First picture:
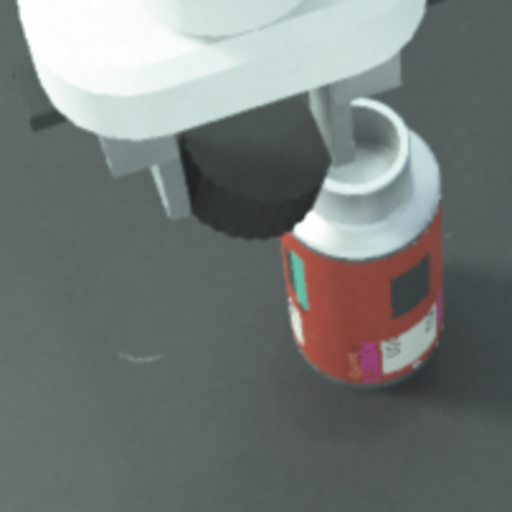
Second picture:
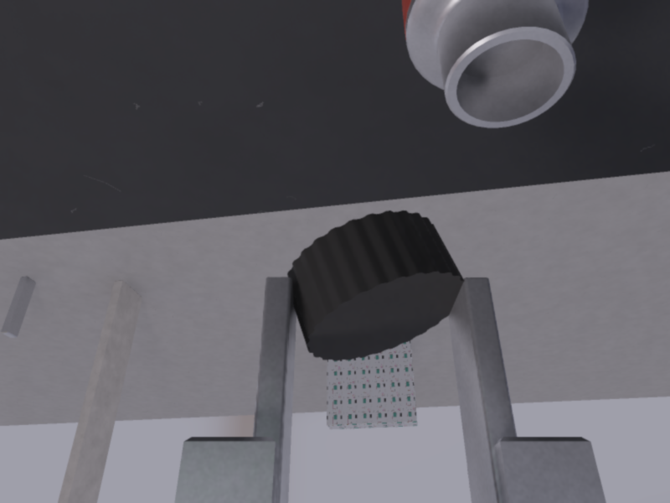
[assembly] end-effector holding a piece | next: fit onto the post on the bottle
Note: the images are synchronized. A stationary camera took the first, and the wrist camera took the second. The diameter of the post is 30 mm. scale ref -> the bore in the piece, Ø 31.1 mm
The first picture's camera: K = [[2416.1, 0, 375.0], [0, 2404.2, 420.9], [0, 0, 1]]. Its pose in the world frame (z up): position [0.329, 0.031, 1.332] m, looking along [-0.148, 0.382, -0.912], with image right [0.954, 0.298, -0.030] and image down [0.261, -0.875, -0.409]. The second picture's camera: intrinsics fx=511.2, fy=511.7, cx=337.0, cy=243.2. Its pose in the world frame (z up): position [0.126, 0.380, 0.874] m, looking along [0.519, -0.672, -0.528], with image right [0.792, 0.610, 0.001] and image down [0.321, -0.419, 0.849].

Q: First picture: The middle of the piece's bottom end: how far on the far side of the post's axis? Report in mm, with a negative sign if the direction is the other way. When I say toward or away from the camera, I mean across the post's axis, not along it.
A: -28
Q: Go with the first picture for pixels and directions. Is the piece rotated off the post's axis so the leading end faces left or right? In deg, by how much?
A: Left, 17.9°
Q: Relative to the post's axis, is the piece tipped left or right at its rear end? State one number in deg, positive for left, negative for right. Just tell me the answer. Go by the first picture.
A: -17.9
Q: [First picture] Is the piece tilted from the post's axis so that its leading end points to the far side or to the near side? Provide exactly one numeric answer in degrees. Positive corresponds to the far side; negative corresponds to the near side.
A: -6.2
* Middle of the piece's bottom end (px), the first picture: (244, 179)
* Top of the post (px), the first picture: (354, 144)
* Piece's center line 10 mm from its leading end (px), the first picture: (253, 155)
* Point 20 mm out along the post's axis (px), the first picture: (351, 105)
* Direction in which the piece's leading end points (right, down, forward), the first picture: [-0.27, 0.51, 0.82]
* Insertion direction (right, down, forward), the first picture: [0.03, 0.41, 0.91]
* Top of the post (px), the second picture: (509, 84)
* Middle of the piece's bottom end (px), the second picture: (362, 262)
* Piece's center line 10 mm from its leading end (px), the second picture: (378, 298)
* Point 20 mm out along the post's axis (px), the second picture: (525, 147)
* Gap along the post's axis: 37 mm
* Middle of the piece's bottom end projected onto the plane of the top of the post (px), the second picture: (358, 144)
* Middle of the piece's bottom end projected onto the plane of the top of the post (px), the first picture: (255, 250)
